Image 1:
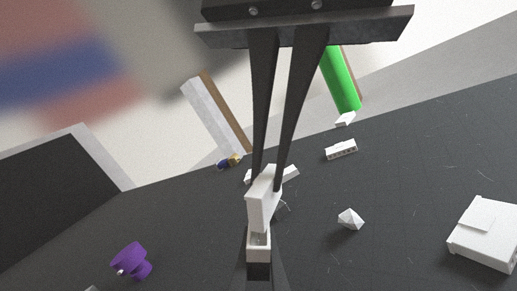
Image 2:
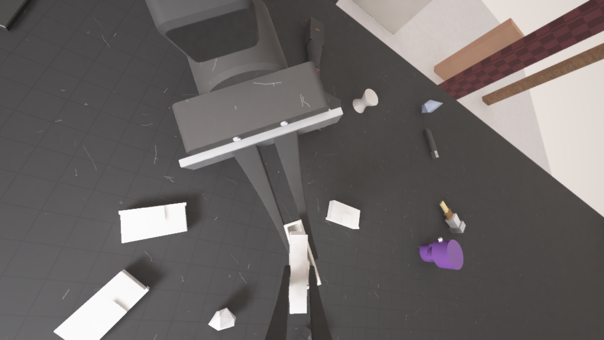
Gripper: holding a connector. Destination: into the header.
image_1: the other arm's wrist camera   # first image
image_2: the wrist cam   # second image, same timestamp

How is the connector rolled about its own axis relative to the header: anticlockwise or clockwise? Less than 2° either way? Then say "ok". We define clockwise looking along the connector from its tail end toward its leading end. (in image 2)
clockwise
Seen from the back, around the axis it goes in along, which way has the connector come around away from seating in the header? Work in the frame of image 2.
Clockwise
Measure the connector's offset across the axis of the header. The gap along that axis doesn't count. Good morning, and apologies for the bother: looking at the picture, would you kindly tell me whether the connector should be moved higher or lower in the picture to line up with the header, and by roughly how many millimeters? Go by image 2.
Higher, by 4.5 mm
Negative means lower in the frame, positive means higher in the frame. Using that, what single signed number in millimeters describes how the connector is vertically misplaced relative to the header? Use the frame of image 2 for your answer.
-4.5 mm
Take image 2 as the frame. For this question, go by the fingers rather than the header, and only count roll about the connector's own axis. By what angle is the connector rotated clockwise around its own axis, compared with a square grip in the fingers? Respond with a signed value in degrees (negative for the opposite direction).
0
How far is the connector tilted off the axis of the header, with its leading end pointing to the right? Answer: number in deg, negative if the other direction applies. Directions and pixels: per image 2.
-5
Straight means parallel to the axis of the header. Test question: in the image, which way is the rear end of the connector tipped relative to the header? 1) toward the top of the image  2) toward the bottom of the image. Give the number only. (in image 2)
2
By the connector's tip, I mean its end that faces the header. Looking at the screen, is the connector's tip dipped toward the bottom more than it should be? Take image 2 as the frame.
No
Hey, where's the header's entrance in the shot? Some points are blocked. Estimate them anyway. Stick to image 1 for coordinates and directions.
[259, 217]
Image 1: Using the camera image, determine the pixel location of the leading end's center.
[267, 209]
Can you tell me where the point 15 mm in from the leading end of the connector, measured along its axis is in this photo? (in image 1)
[266, 187]
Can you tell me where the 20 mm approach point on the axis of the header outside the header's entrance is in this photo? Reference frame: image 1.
[259, 189]
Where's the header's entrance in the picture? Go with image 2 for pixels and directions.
[302, 254]
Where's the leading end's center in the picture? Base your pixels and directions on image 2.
[295, 262]
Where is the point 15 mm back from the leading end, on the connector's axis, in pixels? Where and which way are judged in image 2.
[297, 269]
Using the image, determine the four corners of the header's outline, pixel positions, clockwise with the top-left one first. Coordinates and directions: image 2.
[286, 227], [299, 222], [318, 282], [305, 287]
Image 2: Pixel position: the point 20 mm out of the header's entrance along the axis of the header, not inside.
[302, 261]
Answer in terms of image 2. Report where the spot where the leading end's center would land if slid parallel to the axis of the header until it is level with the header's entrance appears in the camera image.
[295, 261]
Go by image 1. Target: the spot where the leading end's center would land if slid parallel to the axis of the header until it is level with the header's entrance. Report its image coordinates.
[267, 214]
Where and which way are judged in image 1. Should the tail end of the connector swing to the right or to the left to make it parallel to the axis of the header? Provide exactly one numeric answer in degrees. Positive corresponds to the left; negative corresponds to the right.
-4
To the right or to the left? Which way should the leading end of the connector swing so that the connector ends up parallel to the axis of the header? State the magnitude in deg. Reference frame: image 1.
4° left
